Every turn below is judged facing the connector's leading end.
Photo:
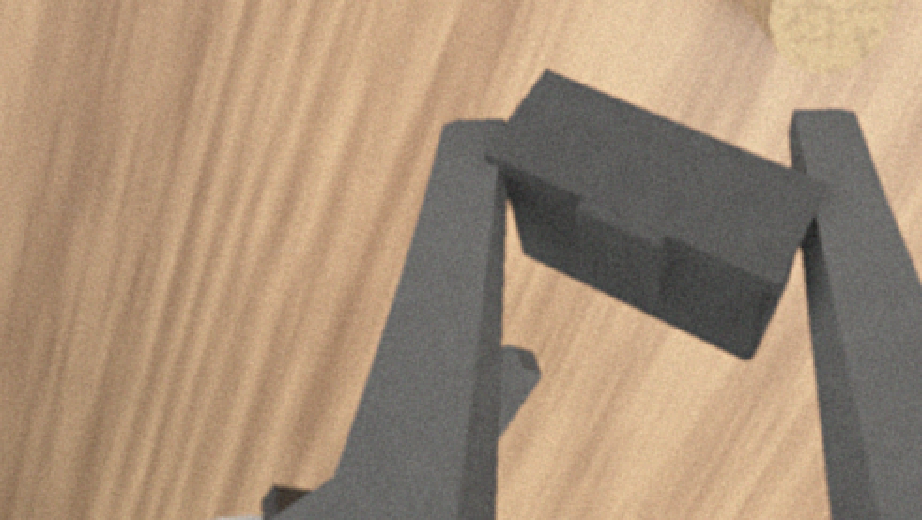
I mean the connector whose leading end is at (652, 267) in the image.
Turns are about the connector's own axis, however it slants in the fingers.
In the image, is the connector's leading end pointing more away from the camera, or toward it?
away
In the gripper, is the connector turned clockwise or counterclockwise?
counterclockwise
